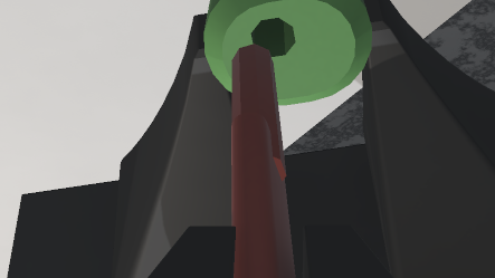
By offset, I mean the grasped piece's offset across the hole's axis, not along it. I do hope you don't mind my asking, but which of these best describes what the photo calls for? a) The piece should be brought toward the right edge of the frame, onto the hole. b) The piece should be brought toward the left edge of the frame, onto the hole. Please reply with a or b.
a

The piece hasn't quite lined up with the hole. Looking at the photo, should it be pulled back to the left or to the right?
It should be pulled back to the right.

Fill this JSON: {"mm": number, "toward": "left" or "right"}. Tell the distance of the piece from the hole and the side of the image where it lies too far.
{"mm": 2.0, "toward": "left"}

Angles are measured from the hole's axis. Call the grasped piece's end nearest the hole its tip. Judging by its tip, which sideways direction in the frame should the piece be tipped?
Right

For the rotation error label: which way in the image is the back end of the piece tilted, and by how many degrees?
Right, 3°

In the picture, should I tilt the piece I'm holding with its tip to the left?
No

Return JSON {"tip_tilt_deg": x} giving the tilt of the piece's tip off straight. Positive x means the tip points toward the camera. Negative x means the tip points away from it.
{"tip_tilt_deg": 2}

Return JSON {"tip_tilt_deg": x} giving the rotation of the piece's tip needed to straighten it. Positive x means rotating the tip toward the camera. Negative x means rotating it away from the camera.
{"tip_tilt_deg": -2}
